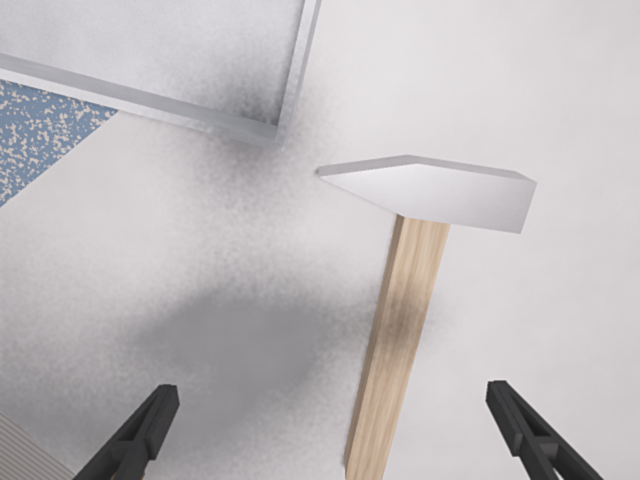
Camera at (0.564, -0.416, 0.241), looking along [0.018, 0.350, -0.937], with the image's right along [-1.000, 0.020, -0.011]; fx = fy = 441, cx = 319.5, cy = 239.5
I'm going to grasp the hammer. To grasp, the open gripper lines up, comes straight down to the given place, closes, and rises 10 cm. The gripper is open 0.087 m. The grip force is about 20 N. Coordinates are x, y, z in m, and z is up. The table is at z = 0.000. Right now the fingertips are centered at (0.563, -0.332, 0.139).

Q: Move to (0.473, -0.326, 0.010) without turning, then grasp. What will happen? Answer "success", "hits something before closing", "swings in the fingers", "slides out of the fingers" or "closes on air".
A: hits something before closing

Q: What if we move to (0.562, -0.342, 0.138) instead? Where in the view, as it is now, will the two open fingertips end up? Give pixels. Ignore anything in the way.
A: (179, 362) and (493, 358)

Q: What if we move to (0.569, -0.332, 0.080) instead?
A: (210, 297) and (423, 293)
